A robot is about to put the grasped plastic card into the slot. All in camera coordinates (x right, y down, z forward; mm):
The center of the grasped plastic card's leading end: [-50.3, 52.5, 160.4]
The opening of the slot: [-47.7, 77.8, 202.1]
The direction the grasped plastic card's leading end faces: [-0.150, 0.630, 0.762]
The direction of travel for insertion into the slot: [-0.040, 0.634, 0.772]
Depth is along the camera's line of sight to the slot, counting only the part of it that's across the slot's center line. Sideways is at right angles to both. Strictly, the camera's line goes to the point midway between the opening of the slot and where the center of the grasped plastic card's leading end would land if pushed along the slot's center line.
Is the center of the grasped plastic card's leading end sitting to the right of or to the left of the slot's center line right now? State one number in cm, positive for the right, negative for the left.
-0.76

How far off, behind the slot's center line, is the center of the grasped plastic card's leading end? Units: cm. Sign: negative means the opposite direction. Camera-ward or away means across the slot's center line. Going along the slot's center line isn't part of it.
-0.33

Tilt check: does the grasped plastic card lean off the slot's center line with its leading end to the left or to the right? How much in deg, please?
5 deg left
